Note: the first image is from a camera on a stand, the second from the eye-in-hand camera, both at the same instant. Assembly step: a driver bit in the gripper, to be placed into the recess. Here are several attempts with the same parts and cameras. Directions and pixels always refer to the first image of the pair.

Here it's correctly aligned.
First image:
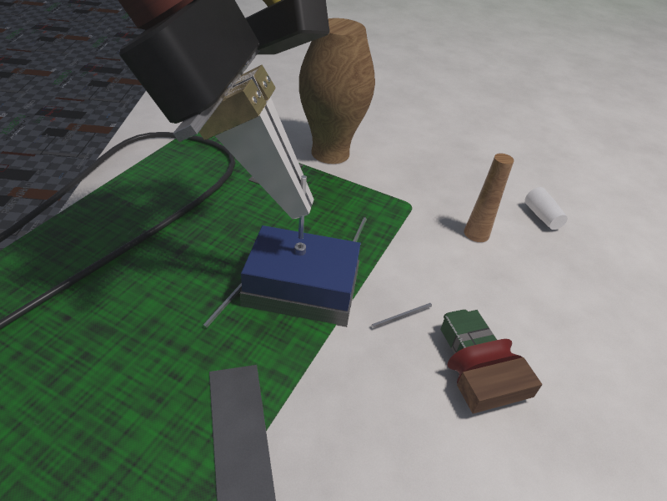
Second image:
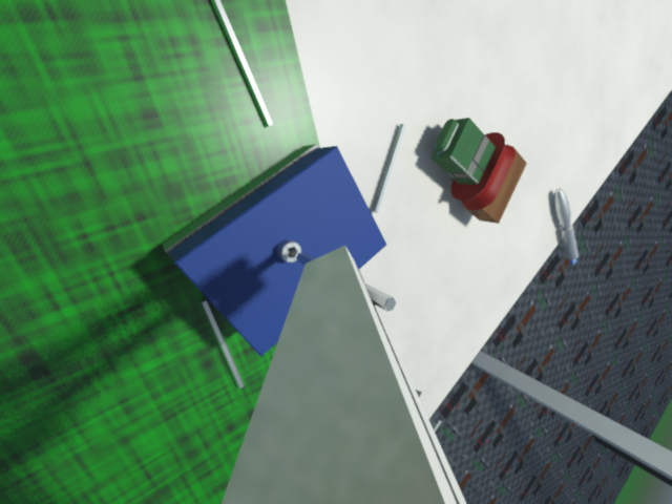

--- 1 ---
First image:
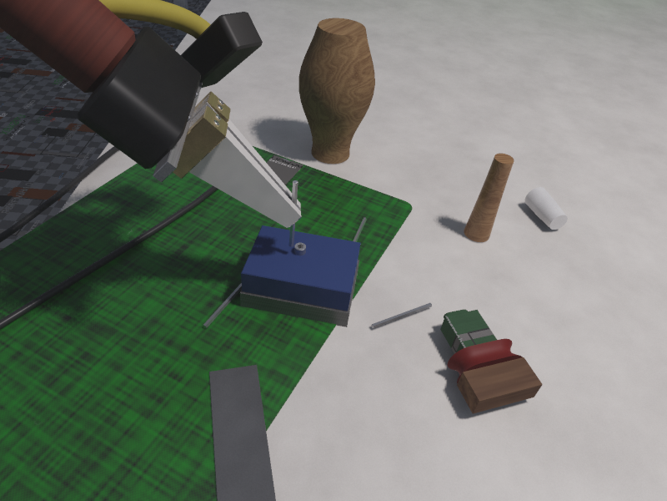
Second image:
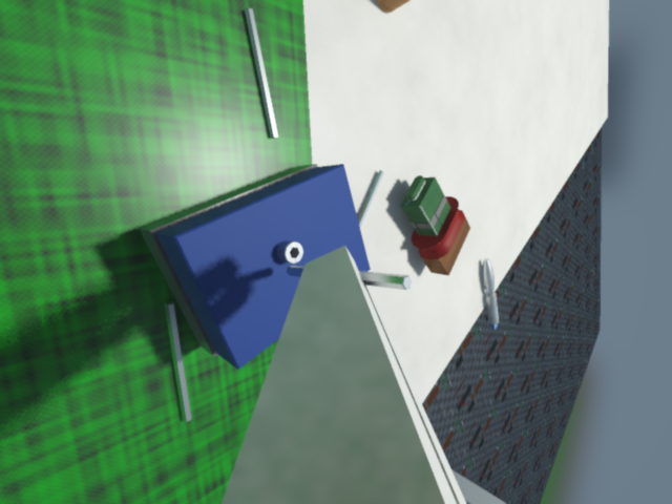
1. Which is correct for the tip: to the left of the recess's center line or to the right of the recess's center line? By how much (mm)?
Left, 6.9 mm

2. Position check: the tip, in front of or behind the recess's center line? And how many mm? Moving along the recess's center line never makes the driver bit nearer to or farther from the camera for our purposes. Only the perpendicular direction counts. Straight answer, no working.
In front, 3.0 mm

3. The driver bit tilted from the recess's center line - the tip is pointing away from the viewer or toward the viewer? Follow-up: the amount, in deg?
Toward, 5.6°

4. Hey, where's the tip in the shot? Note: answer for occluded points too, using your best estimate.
(291, 245)

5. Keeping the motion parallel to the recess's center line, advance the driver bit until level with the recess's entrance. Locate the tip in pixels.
(291, 248)

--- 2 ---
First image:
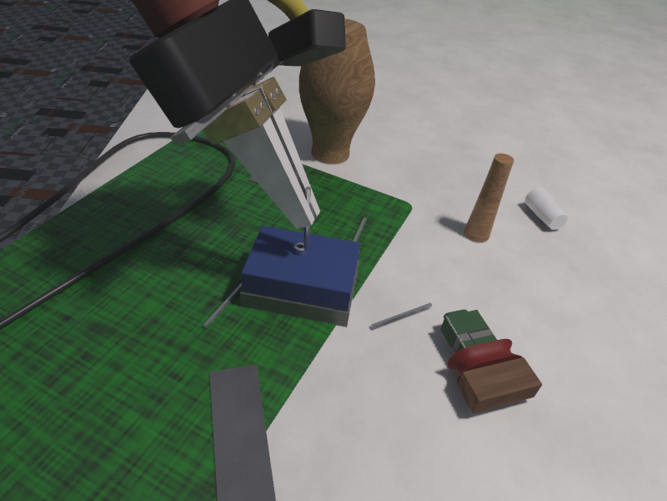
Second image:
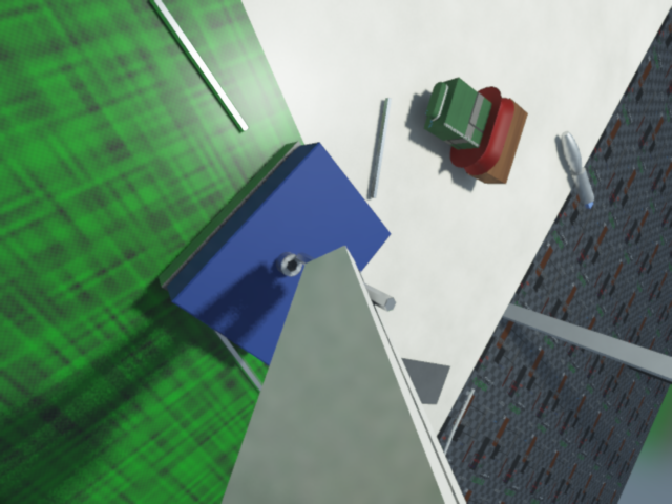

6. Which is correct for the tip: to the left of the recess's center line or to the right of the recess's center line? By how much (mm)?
Right, 4.6 mm

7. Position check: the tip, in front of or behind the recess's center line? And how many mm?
In front, 1.0 mm

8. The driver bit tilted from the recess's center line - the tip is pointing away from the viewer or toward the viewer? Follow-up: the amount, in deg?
Away, 0.2°

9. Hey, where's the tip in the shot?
(306, 247)

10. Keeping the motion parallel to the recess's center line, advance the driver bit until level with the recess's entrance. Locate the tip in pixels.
(306, 247)

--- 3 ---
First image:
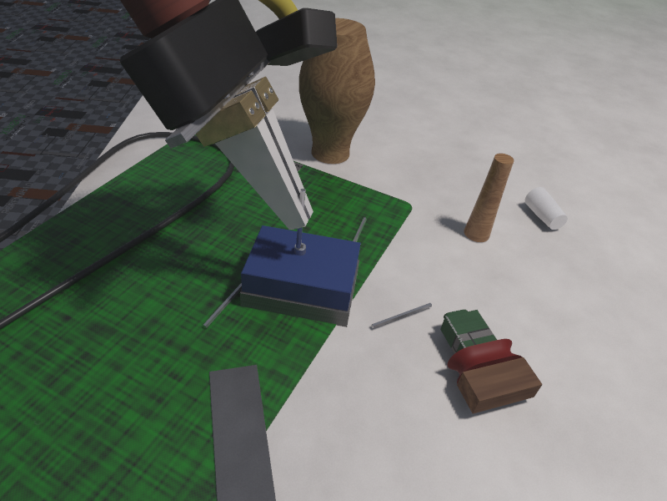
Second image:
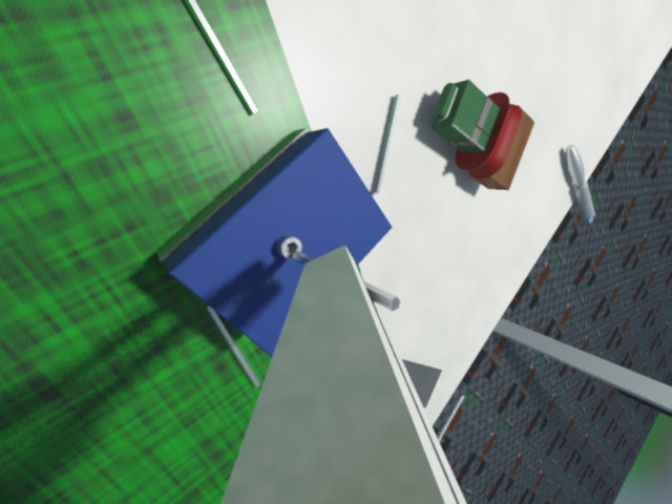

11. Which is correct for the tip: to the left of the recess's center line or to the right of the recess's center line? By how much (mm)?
Left, 1.5 mm

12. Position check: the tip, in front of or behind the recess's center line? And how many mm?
In front, 2.7 mm

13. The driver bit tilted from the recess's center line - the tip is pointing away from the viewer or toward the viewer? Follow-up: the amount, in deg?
Away, 3.2°

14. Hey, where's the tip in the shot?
(298, 246)

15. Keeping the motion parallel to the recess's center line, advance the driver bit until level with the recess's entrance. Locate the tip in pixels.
(298, 248)

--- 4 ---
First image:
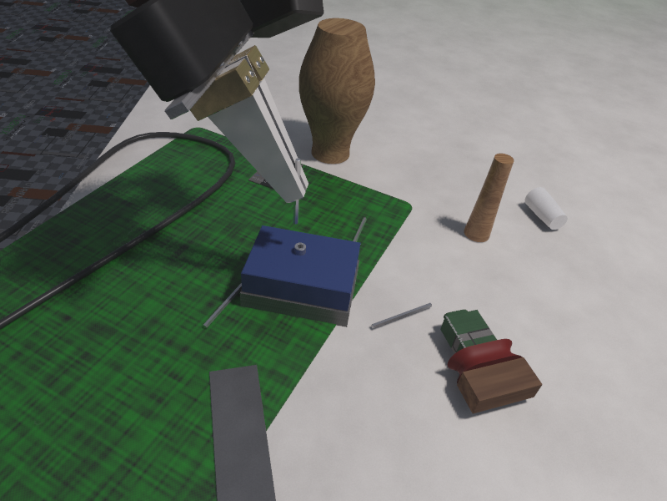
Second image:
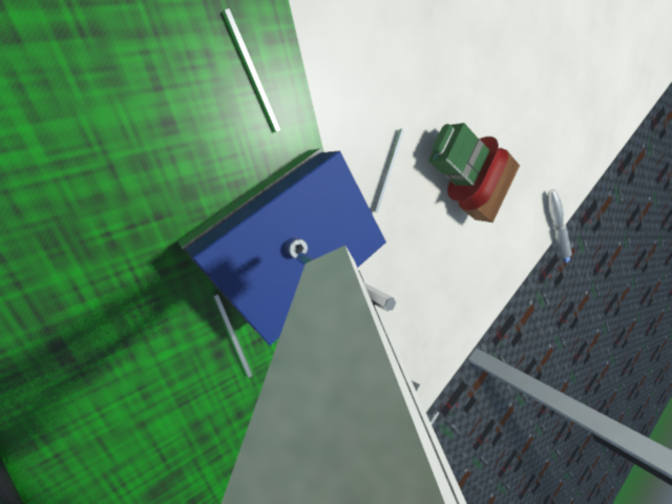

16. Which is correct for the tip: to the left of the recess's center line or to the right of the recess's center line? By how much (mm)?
Left, 4.4 mm

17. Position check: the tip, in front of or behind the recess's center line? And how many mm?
Behind, 6.0 mm

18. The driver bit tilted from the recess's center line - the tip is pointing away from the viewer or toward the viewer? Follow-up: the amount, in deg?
0.0°

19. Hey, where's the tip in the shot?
(295, 222)

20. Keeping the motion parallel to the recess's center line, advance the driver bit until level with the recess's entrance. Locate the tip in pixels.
(294, 240)
